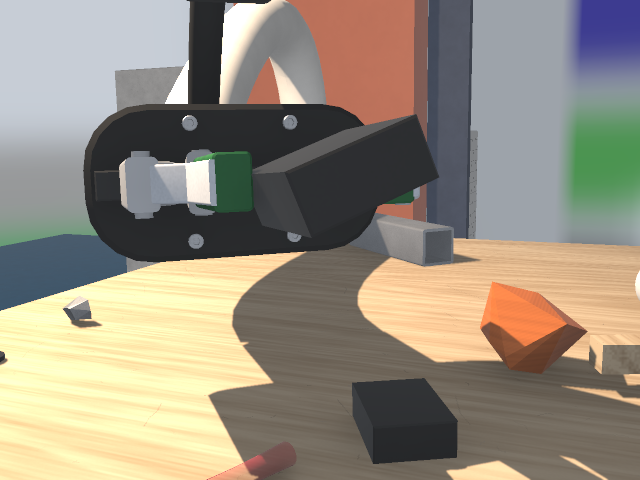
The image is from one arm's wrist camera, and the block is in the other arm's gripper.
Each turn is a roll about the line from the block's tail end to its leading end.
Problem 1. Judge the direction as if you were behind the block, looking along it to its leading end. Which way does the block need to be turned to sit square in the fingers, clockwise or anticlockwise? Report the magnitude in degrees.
Anticlockwise, 21°
